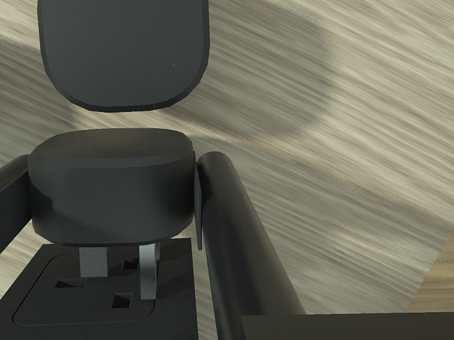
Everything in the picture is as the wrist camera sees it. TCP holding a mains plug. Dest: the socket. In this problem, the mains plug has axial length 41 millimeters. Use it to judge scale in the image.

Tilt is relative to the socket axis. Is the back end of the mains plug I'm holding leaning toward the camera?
Yes.

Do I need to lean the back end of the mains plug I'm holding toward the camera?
No.

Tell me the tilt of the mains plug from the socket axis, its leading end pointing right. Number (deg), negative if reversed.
-1

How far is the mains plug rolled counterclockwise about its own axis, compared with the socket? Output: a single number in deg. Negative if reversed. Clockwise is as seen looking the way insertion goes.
0

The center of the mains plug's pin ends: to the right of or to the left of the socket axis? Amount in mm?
right, 8 mm
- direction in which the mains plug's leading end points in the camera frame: [0.02, 0.99, 0.15]
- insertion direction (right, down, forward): [0.04, 0.99, 0.12]
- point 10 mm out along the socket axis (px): (93, 250)
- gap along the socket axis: 2 mm
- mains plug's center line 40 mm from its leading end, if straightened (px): (112, 144)
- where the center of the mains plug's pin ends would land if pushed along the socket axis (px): (120, 280)
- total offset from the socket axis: 8 mm
